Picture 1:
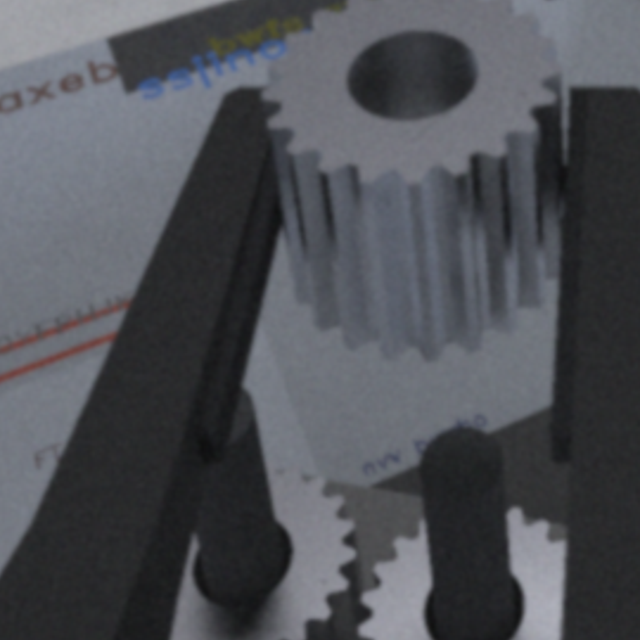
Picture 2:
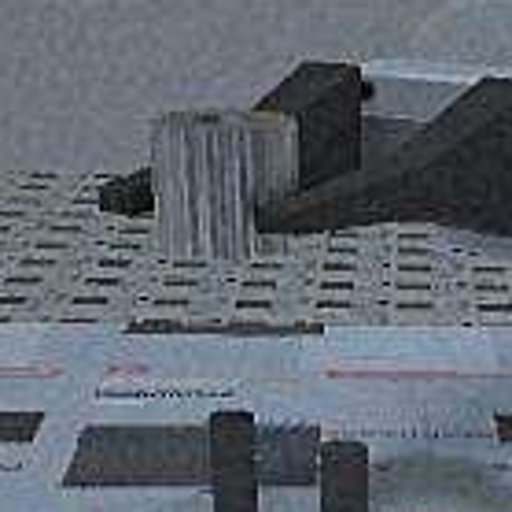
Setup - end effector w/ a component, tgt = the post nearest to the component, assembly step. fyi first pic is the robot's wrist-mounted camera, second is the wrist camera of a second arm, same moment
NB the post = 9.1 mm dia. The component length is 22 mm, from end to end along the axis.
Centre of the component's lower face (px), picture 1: [429, 247]
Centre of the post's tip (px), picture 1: [461, 463]
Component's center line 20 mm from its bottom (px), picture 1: [414, 92]
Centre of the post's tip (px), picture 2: [231, 416]
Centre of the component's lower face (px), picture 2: [228, 243]
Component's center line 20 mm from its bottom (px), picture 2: [223, 131]
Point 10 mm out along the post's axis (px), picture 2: [229, 366]
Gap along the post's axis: 33.4 mm
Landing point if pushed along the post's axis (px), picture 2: [236, 416]
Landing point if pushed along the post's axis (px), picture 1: [451, 466]

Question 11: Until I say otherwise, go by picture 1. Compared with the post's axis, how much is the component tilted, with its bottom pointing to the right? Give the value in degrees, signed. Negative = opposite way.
0
